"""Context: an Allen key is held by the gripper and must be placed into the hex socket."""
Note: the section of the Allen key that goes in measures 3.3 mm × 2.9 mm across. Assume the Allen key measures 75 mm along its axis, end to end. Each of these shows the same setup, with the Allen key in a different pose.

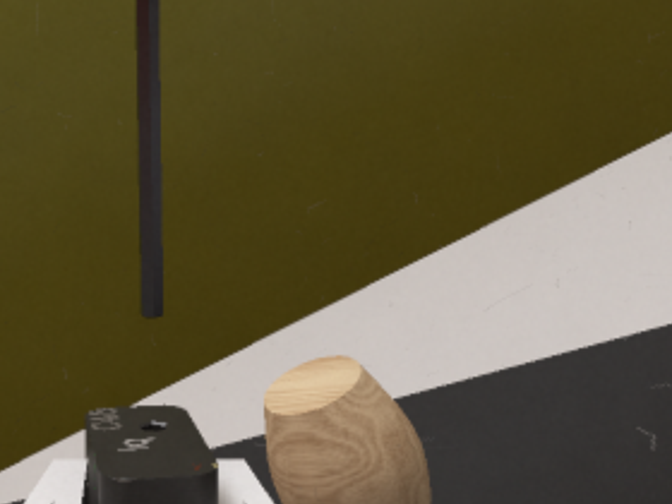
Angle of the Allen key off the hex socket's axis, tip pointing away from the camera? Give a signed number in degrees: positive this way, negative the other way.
0.0
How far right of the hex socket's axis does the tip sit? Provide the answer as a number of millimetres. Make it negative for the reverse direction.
0.0
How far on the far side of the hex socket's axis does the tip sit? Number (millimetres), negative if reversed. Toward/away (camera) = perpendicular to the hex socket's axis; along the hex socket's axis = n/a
0.0
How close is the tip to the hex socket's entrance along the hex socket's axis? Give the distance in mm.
15.4 mm

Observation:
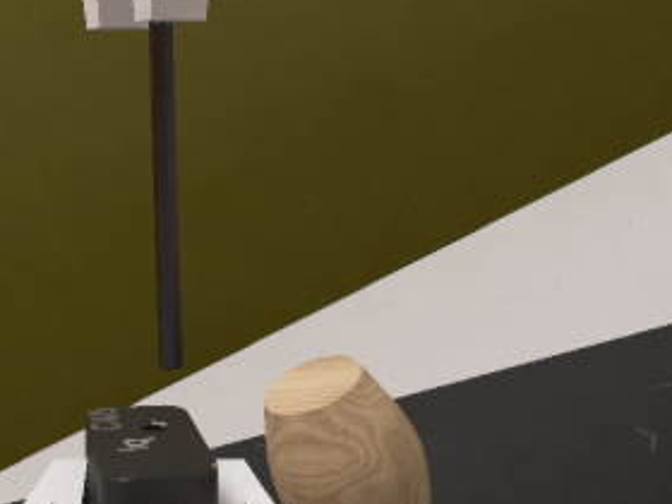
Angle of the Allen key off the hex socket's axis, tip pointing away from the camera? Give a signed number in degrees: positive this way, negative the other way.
-5.3
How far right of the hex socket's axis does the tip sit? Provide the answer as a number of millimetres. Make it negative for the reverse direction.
2.4
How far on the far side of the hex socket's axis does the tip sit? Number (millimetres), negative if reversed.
0.7
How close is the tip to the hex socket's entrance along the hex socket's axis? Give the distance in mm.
8.0 mm

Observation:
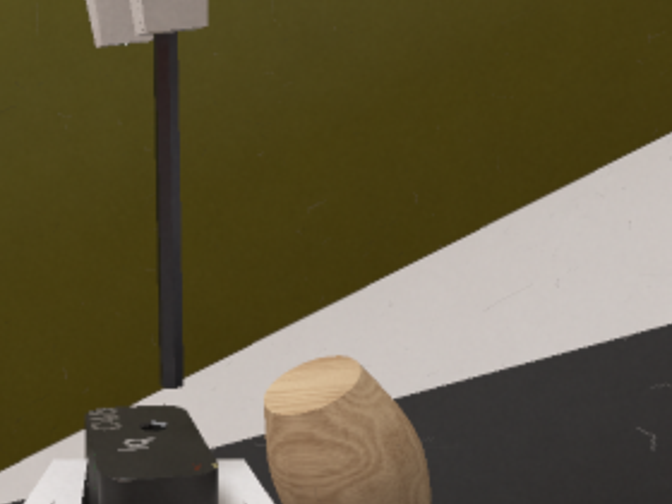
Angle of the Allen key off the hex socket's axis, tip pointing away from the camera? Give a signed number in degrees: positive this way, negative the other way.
-2.2
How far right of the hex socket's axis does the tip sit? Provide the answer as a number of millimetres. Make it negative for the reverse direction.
2.5
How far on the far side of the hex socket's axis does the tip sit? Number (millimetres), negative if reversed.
-2.0
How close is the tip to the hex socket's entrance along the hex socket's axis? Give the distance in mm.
6.1 mm

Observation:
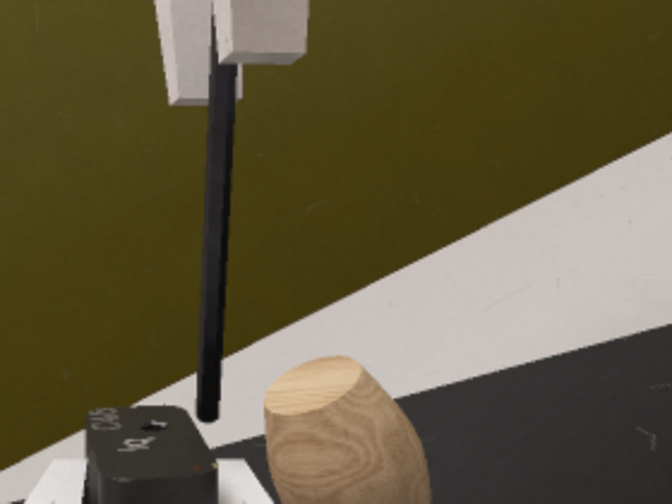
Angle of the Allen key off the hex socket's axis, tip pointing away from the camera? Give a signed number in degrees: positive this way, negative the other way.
16.0
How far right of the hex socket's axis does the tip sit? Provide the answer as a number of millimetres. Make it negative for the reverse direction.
7.3
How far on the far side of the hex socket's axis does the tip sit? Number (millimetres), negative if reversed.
1.8
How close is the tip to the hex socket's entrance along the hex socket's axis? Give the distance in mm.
0.5 mm

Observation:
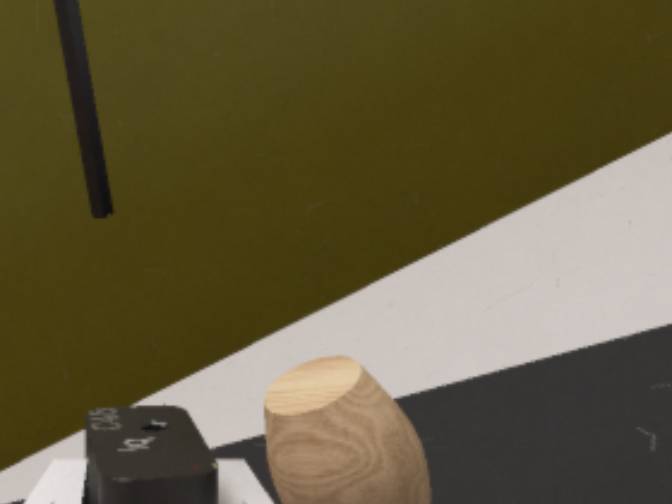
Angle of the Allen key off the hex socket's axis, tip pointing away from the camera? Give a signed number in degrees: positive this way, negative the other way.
20.6
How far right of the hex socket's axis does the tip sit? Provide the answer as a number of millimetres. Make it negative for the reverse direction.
-6.3
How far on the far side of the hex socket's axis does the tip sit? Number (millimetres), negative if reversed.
-0.5
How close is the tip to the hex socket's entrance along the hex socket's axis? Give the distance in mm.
29.3 mm

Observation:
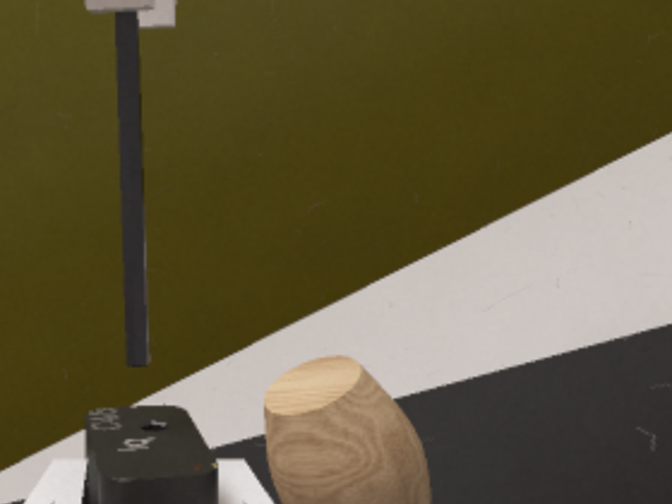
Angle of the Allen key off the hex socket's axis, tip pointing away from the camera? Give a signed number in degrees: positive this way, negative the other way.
-4.3
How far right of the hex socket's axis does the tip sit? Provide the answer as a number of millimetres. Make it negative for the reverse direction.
-2.0
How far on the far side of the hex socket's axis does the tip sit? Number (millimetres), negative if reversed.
-1.9
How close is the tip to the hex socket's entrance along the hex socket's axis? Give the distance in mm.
9.1 mm

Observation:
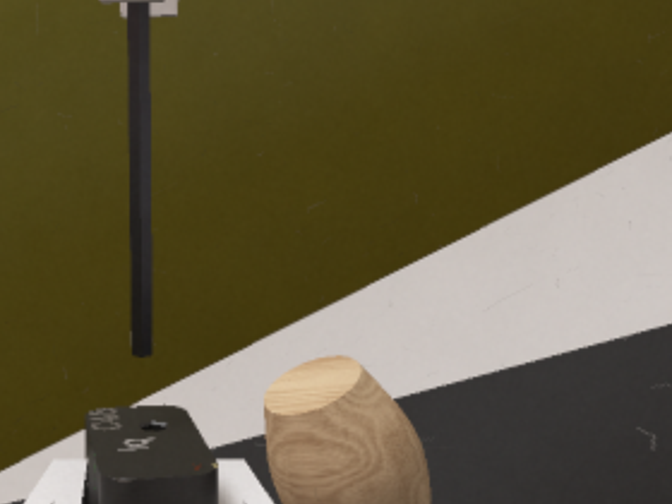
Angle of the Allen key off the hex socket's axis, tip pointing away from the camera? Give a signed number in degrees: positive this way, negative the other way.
2.7
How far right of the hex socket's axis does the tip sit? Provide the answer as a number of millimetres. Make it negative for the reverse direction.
-1.5
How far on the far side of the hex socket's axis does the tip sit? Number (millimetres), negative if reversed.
1.0
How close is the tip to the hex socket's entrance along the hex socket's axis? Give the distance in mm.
9.8 mm
